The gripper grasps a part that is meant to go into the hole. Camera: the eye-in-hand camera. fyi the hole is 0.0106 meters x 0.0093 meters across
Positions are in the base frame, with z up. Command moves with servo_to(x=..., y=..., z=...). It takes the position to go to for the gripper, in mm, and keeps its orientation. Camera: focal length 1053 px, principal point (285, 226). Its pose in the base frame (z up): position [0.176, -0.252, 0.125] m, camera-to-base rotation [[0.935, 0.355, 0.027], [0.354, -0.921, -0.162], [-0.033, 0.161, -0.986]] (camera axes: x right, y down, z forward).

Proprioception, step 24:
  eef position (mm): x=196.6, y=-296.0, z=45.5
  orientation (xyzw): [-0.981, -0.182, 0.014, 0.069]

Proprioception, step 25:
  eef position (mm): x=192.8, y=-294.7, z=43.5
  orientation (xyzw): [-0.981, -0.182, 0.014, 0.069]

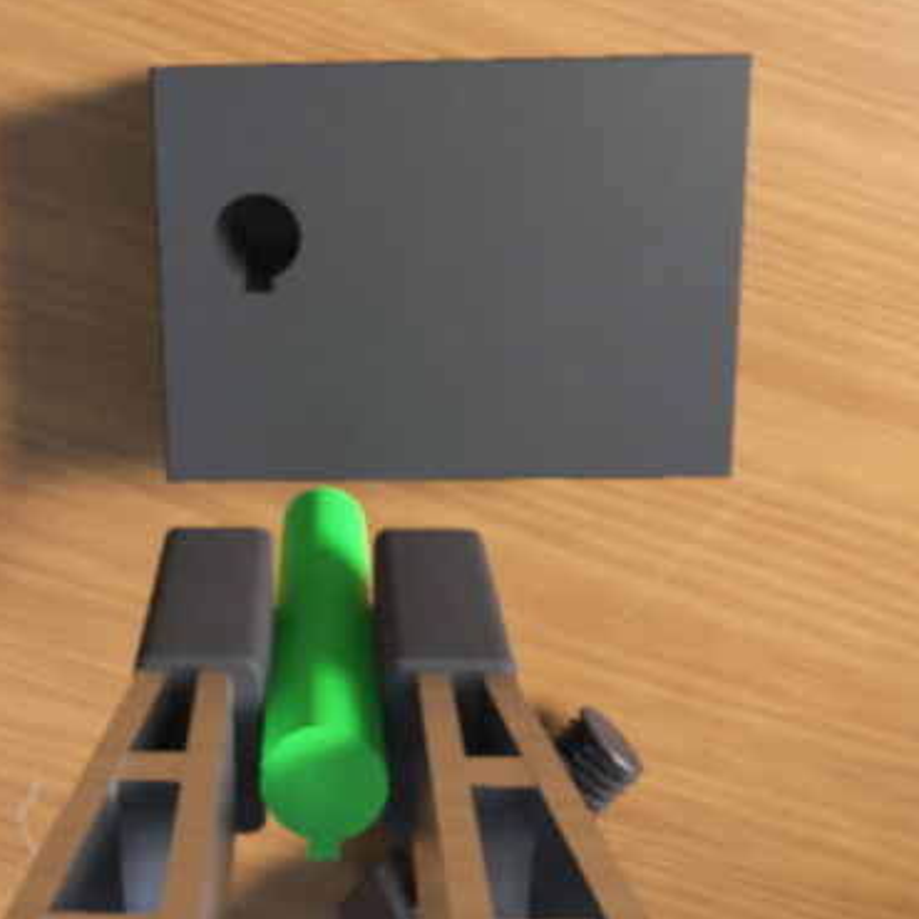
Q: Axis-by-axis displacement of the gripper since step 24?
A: x=-3.8, y=1.3, z=-2.0

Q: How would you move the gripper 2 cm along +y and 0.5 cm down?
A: servo_to(x=192.8, y=-274.7, z=38.5)

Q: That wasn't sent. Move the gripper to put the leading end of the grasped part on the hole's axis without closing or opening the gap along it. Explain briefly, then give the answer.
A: Now at x=192.8, y=-294.7, z=43.5
Move by x=-16.3, y=23.2, z=0.0
x: 192.8 - 16.3 = 176.5
y: -294.7 + 23.2 = -271.5
z: 43.5 + 0.0 = 43.5
So: servo_to(x=176.5, y=-271.5, z=43.5)
